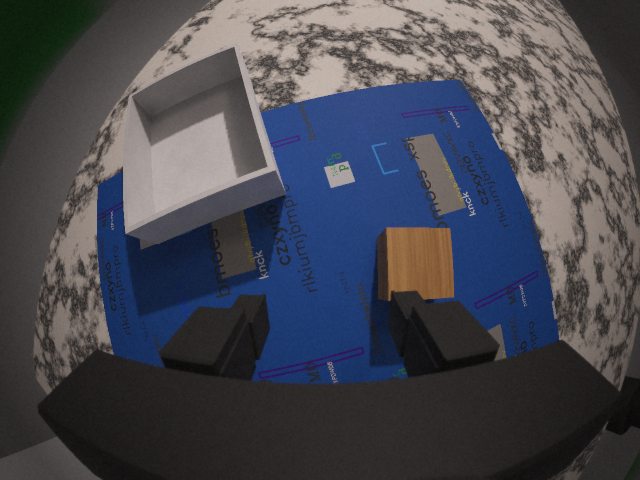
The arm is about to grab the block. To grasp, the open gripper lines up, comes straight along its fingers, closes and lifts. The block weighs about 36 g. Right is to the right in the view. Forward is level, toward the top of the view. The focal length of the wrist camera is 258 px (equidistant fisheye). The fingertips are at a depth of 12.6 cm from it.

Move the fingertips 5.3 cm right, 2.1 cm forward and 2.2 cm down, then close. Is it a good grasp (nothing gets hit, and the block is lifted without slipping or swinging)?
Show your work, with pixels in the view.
Open fingertips: (365, 272) and (458, 267)
Their height above the table: 2.8 cm
Way in: clear.
The fingers overlap it by 0.9 cm from their tips.
Width at the pads: 4.2 cm
Once gripped, the pads press on it head-on.
Weight: about 36 g
Center of mass: (413, 265)
The pads can hold that.
Answer: Yes.
